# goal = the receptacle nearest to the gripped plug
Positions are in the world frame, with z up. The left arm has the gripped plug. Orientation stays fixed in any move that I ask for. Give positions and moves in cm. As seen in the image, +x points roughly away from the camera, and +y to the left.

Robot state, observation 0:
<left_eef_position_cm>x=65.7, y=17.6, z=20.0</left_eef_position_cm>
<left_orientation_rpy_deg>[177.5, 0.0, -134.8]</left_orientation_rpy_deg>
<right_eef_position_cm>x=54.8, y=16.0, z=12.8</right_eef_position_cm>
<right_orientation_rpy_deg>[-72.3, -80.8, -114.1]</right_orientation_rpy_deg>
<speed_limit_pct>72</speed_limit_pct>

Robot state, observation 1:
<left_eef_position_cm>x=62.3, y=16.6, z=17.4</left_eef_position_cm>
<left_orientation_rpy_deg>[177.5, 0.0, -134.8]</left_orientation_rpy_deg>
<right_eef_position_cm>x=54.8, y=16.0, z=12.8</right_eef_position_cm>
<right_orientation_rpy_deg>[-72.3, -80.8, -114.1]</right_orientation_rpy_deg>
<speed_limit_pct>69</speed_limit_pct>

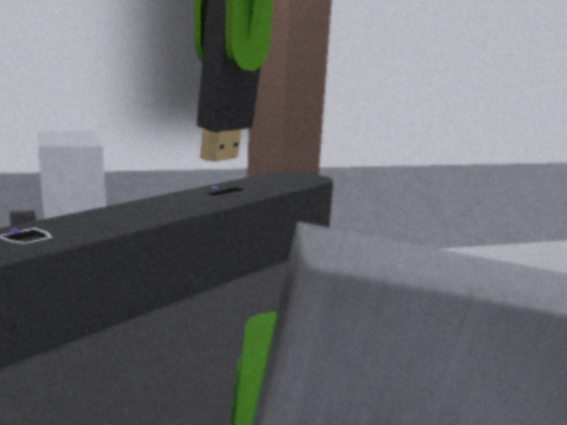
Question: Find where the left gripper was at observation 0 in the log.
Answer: x=65.7, y=17.6, z=20.0
